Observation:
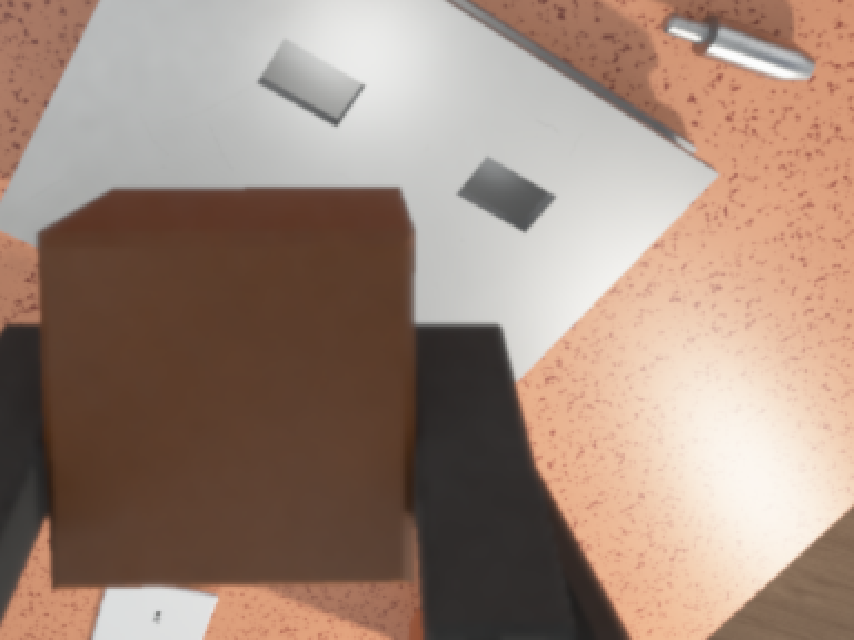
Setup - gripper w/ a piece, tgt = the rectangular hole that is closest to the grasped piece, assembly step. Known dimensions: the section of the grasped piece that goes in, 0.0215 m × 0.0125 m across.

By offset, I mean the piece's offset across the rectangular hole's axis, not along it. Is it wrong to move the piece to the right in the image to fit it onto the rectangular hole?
Yes
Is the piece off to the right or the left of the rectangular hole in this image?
The right
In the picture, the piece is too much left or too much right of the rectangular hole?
Too much right
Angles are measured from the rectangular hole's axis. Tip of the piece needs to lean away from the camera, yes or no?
No
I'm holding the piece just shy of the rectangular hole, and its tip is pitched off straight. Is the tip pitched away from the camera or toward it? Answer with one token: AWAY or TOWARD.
AWAY
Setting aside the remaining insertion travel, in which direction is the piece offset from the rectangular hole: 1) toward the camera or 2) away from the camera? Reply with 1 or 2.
2
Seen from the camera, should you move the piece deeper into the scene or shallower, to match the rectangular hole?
Shallower
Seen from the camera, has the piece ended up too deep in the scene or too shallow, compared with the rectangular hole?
Too deep
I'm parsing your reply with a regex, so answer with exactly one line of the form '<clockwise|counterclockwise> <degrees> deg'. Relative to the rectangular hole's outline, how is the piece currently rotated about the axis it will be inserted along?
counterclockwise 32 deg
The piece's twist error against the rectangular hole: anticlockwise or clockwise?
The twist error is anticlockwise.
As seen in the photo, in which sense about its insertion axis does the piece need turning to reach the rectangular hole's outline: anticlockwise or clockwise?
clockwise
